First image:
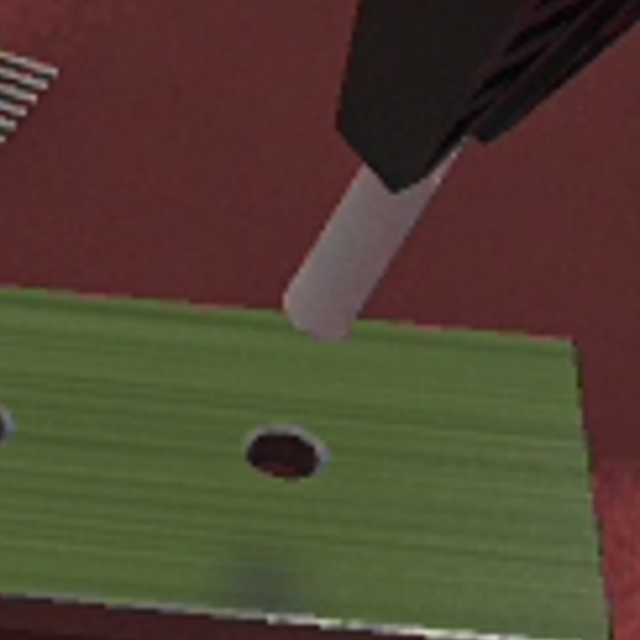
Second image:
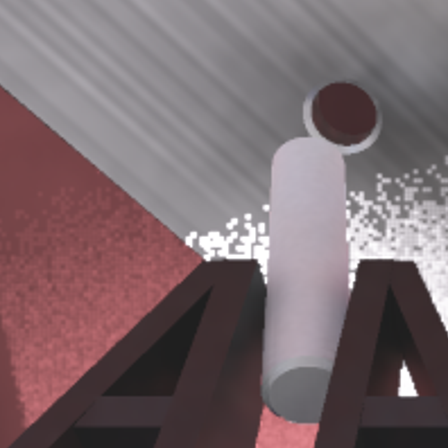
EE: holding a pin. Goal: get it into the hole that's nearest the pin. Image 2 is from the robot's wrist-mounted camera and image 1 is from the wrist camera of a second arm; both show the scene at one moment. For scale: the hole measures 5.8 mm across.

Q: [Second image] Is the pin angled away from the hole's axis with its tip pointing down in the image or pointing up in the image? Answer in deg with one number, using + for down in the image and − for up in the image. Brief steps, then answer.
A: Tip at [308, 165]
20 mm back along its center line: [307, 315]
If it were straight, that would be at [242, 261]
The difference has a component of 58.7 px down in the image
At about 13.97 px/mm, that's 58.7 / 13.97 = 4.2 mm
Its tail end leans asin(4.2 / 20) = 12° that way, so its tip points up in the image
Answer: -12

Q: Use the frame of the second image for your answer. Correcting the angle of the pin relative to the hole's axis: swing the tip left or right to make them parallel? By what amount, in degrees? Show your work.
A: Tip at [308, 165]
20 mm back along its center line: [307, 315]
If it were straight, that would be at [242, 261]
The difference has a component of 55.7 px right
At about 15.2 px/mm, that's 55.7 / 15.2 = 3.7 mm
Its tail end leans asin(3.7 / 20) = 11° that way, so its tip points left
Answer: 11° right
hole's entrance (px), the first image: [284, 450]
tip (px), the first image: [312, 317]
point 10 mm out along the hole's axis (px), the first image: [304, 354]
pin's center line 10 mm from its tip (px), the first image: [370, 223]
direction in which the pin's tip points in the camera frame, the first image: [-0.30, 0.65, 0.70]
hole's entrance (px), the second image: [342, 116]
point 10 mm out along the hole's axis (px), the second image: [318, 150]
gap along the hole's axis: 13.8 mm
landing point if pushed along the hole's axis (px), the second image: [342, 115]
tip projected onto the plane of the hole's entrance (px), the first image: [284, 450]

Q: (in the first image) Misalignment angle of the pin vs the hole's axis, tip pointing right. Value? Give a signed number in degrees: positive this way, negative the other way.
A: -16

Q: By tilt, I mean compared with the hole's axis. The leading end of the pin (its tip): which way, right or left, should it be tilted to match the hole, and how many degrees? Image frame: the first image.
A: Right, 16°
